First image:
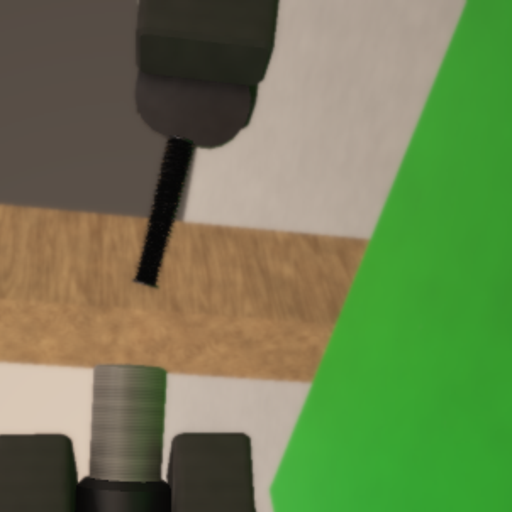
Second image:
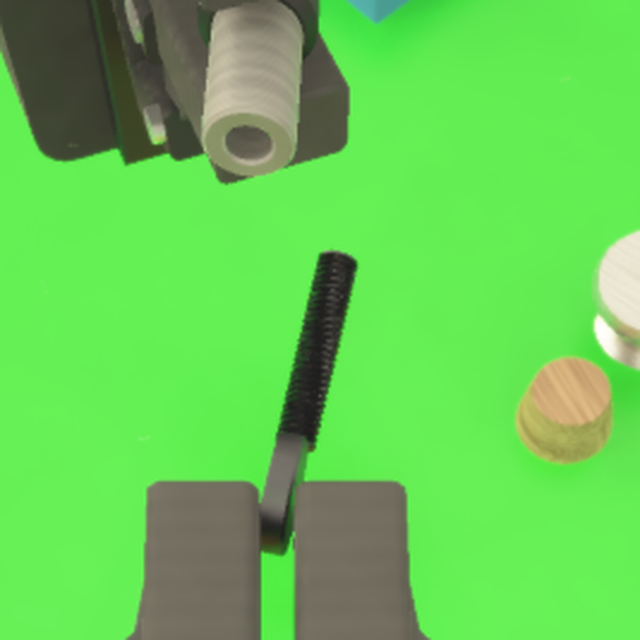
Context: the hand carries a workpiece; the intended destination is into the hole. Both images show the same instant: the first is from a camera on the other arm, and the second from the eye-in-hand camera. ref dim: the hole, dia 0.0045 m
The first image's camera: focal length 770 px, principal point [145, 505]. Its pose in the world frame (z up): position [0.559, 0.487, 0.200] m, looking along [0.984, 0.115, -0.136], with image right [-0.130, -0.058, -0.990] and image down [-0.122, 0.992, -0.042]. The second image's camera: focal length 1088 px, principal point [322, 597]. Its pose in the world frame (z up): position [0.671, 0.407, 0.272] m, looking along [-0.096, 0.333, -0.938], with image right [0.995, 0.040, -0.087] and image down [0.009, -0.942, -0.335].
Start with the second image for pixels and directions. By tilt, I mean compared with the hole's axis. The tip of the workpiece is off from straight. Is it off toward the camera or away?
toward
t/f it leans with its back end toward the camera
false
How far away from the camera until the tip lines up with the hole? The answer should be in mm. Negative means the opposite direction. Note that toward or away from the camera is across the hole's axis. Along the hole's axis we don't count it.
-0.9
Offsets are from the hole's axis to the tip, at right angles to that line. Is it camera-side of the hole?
No.
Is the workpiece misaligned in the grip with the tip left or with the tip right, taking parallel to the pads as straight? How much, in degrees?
13.2 degrees right
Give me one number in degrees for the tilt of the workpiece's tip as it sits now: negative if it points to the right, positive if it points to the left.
-9.6°
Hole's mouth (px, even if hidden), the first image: [130, 366]
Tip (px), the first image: [144, 285]
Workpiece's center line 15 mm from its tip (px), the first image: [175, 166]
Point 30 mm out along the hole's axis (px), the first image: [143, 108]
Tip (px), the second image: [338, 259]
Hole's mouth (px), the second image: [248, 146]
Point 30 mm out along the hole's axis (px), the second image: [226, 428]
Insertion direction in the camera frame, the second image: [0.04, -0.94, 0.34]
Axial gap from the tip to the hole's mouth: 11.3 mm
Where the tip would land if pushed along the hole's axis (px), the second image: [342, 160]
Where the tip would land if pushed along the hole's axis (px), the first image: [140, 371]
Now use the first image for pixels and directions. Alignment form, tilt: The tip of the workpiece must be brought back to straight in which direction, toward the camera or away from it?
The tip must be brought back 10.3° toward the camera.
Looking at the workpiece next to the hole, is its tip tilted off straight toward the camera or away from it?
Its tip is tilted off away from the camera.
